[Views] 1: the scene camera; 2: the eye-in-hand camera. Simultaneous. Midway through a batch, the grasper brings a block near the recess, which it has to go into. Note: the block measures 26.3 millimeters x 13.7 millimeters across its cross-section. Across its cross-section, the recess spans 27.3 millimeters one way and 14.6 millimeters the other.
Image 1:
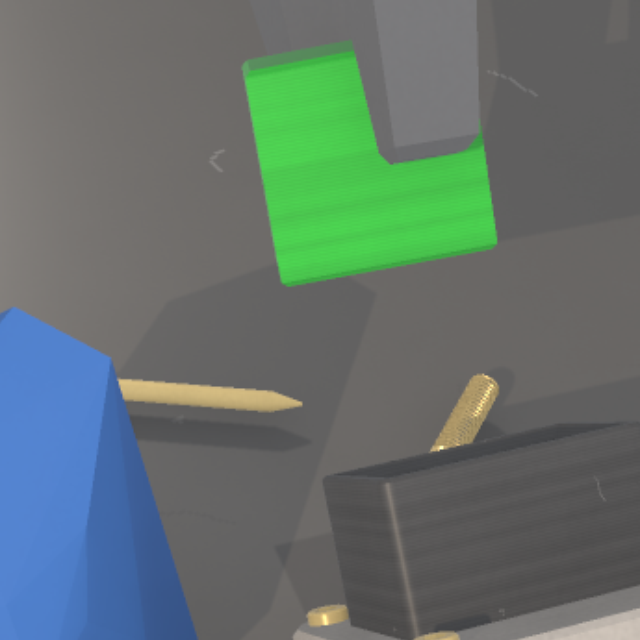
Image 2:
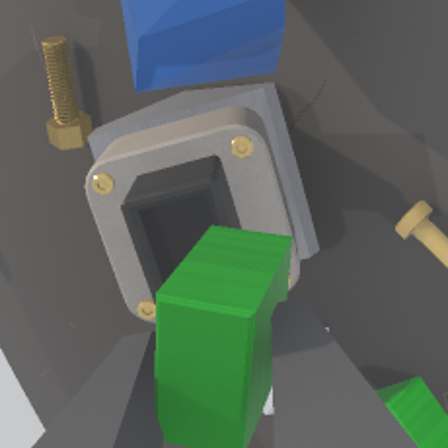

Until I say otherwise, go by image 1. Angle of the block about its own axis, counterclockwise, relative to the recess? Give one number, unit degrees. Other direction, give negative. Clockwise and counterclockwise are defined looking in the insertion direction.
-19

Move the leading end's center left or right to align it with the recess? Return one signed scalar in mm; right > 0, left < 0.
6.6

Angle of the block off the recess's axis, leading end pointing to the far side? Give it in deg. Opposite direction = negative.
14

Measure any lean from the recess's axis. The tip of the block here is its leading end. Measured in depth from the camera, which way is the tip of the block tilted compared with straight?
Away from the camera

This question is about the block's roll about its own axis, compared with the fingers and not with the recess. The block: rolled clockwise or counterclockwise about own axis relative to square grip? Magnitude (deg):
19 degrees clockwise

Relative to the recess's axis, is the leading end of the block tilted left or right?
left

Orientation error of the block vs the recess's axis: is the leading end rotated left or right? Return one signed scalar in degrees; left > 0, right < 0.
2

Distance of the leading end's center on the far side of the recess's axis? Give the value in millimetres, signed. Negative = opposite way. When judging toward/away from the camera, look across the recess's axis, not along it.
11.6
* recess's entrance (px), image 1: (477, 449)
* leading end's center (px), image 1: (384, 257)
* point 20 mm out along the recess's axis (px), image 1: (445, 283)
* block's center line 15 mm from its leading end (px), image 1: (365, 139)
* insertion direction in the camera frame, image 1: [0.20, 0.98, 0.05]
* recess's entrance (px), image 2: (189, 263)
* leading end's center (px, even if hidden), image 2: (248, 298)
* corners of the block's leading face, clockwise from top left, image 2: (217, 228), (288, 238), (276, 362), (211, 350)
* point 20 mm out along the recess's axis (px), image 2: (179, 309)
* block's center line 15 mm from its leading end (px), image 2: (223, 343)
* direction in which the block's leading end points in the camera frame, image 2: [0.36, -0.16, 0.92]
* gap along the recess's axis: 24.7 mm
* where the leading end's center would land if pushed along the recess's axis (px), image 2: (248, 241)
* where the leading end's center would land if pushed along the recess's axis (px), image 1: (422, 451)
